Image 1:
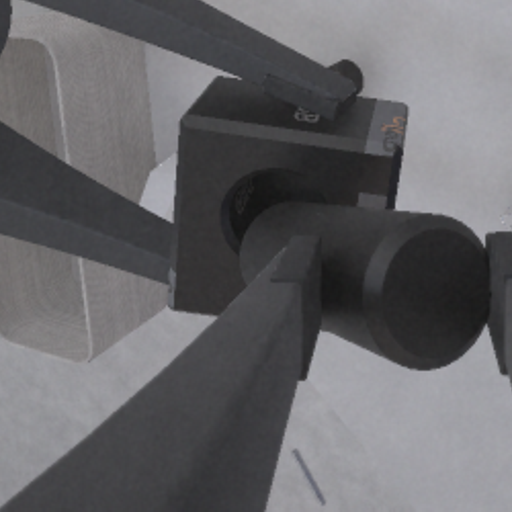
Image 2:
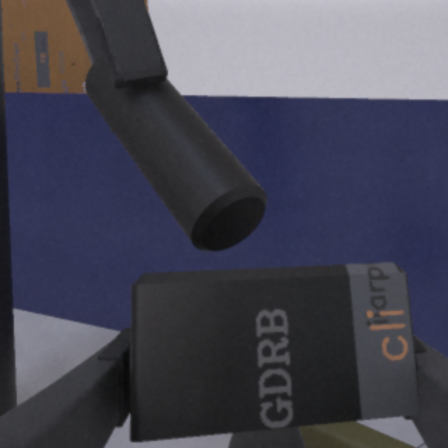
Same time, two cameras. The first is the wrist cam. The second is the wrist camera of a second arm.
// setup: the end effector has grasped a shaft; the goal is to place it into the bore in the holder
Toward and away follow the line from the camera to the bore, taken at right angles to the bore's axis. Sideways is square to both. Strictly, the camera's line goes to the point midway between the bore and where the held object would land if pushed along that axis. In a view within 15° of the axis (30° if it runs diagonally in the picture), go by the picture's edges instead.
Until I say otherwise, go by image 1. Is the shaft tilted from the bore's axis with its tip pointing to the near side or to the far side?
Far side
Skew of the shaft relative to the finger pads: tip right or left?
Left
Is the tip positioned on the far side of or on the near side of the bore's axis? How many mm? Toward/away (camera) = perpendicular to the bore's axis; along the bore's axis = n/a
Near side, 1.7 mm
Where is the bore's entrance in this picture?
(278, 221)
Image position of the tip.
(287, 252)
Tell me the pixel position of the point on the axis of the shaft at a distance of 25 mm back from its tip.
(329, 263)
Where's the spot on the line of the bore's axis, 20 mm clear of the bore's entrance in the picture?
(258, 270)
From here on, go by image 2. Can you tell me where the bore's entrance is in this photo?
(242, 277)
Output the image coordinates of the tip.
(234, 224)
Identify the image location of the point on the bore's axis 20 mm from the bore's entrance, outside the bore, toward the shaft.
(238, 193)
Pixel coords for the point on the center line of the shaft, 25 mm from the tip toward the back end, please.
(185, 161)
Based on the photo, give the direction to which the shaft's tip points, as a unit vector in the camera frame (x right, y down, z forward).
[0.58, 0.64, -0.51]
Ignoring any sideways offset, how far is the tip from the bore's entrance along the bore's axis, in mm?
13.2 mm
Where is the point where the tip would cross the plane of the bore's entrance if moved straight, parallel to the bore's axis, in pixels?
(236, 279)
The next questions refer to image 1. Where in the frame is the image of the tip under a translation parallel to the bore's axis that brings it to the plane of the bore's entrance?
(298, 221)
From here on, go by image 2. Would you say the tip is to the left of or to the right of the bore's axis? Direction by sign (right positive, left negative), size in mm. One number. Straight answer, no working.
-1.2
